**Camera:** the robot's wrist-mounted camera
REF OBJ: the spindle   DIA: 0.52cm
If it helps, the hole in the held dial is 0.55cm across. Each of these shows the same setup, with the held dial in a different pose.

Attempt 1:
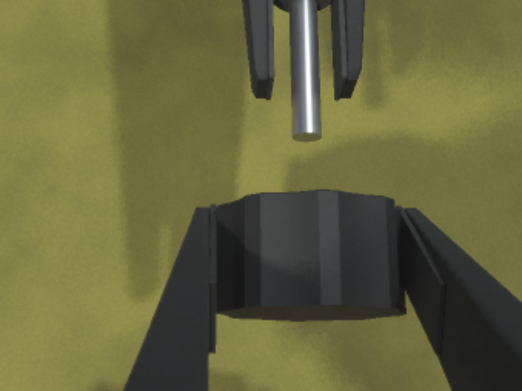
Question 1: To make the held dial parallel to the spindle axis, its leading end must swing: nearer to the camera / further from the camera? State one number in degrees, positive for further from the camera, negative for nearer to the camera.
4
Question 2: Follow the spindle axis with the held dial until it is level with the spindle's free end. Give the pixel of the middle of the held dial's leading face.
[306, 140]

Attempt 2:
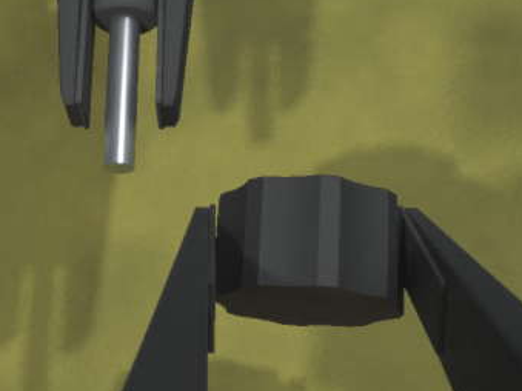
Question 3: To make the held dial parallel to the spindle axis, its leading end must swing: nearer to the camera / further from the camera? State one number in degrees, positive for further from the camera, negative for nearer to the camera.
0
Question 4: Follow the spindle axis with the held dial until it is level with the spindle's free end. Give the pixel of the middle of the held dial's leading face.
[311, 198]

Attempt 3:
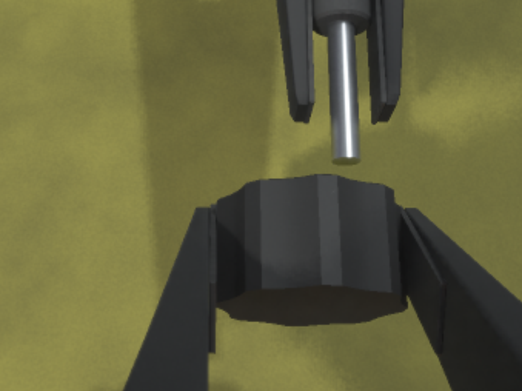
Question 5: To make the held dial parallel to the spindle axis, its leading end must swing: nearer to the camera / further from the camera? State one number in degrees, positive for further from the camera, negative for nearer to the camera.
-3
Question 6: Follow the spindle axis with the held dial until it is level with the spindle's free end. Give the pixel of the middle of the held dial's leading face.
[306, 158]

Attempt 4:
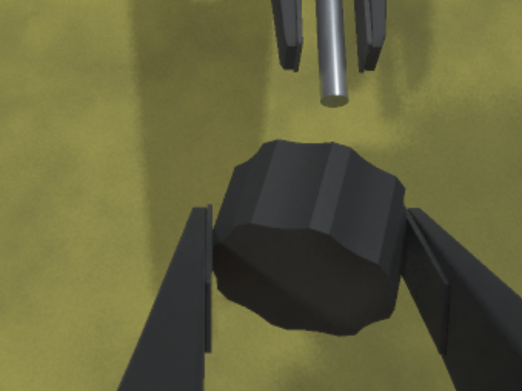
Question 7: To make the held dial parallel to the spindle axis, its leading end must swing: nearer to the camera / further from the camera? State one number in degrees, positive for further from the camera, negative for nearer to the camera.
-17
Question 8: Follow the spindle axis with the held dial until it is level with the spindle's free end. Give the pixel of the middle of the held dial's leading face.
[316, 102]

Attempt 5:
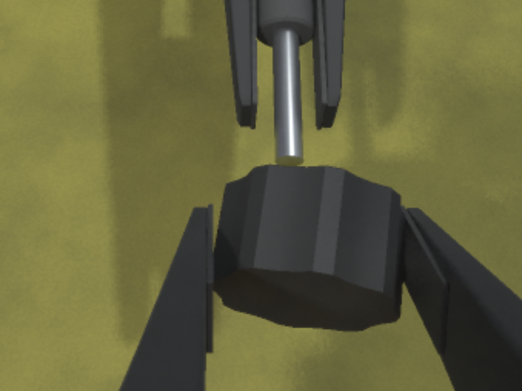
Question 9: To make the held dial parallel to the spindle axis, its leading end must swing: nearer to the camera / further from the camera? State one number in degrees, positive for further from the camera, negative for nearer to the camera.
-2
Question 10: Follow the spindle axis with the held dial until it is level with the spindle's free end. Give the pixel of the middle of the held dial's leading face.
[313, 152]

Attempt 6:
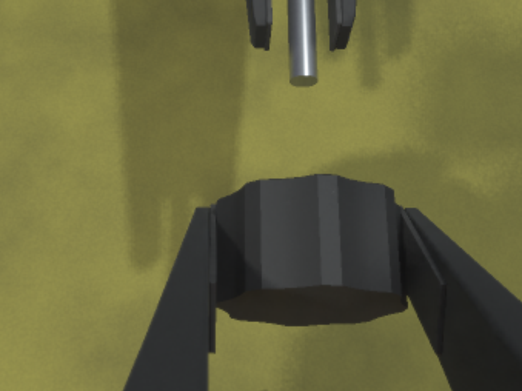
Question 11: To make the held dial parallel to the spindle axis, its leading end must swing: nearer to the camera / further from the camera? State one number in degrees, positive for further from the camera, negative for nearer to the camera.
0
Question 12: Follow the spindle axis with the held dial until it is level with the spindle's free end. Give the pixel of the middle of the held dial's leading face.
[303, 81]

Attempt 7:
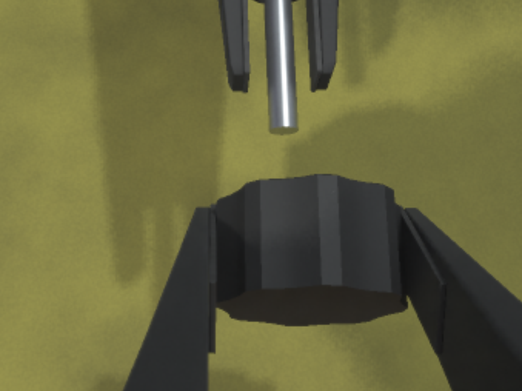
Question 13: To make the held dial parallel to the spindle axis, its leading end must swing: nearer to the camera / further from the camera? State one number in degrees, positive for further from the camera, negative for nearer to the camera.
-6
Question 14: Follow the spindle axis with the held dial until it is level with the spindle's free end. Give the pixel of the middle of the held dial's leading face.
[304, 131]
